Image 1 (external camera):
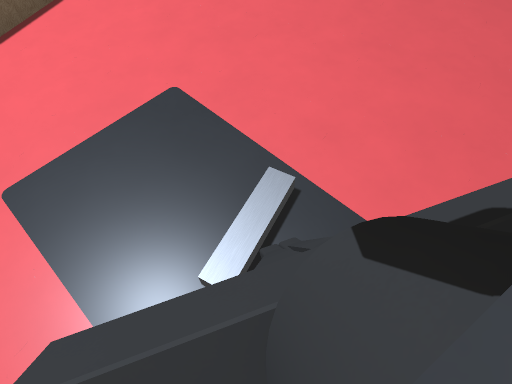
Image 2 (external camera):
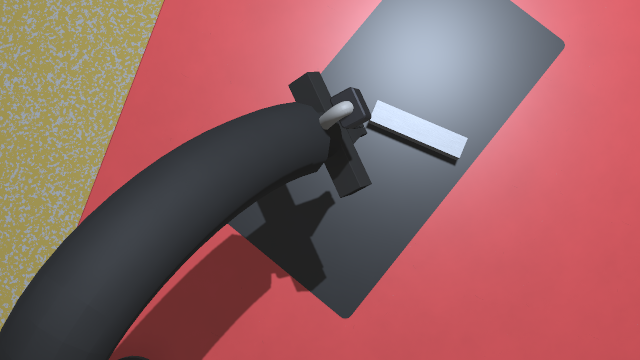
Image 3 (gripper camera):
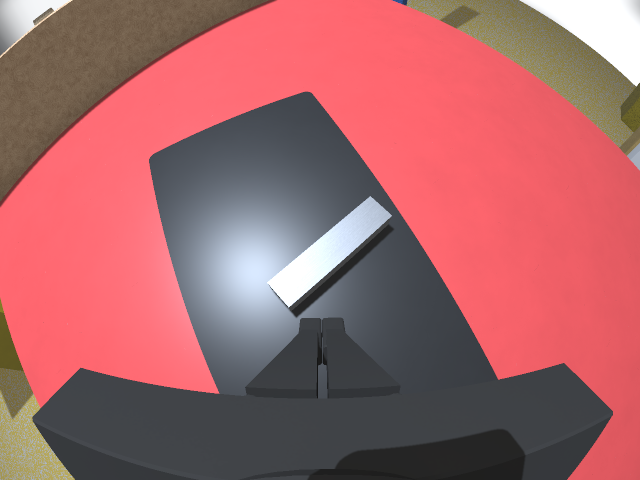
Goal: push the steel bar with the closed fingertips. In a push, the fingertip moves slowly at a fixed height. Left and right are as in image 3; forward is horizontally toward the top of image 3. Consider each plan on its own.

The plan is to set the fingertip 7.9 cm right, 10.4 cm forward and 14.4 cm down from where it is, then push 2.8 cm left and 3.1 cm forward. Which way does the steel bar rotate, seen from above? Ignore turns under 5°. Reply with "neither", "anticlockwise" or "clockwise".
anticlockwise

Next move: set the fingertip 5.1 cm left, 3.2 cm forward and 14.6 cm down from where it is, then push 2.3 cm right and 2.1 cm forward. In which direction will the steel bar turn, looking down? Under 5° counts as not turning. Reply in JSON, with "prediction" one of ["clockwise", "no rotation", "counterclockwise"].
{"prediction": "no rotation"}

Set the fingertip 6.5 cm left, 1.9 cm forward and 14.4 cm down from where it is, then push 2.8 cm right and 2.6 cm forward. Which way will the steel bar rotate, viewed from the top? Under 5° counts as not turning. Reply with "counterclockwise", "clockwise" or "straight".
straight
